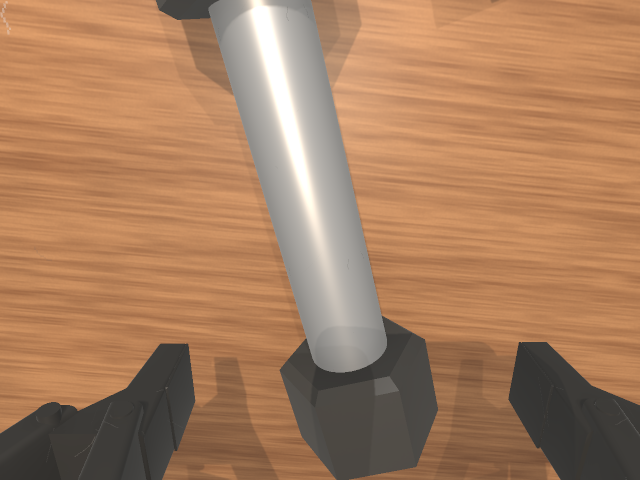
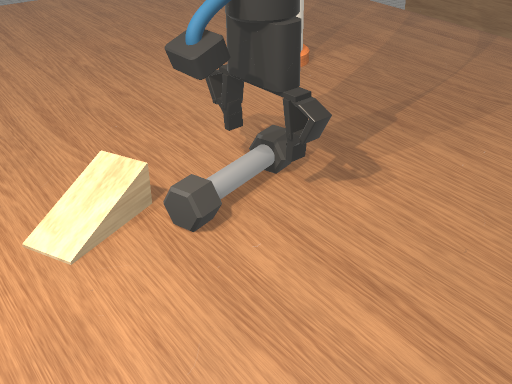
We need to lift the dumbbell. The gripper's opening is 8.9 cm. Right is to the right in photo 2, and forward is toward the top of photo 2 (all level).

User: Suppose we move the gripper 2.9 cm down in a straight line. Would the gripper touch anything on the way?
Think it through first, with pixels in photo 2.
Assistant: Path of the gripper's tip: (263, 141) to (263, 166)
Height above the table: 3.7 cm to 0.8 cm
Nothing is in the way.
Answer: No.
